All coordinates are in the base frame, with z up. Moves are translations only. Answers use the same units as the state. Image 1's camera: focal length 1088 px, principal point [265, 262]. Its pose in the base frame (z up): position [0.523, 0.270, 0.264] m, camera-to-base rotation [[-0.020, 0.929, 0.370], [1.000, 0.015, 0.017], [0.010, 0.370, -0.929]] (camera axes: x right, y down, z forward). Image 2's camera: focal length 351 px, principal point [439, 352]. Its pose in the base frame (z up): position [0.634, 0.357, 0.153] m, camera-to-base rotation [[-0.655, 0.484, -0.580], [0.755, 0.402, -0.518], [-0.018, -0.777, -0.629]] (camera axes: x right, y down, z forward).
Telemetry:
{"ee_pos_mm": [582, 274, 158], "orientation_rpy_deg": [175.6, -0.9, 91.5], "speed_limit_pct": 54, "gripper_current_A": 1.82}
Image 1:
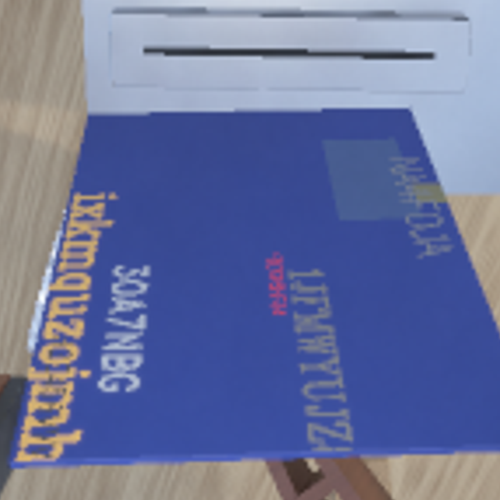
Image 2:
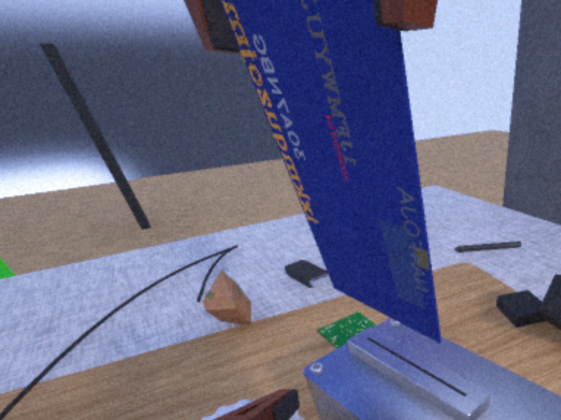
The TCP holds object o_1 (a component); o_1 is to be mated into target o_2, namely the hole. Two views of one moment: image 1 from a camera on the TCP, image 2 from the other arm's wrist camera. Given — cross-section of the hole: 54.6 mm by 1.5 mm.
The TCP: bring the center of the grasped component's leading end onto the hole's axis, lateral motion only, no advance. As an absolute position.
[576, 281, 158]
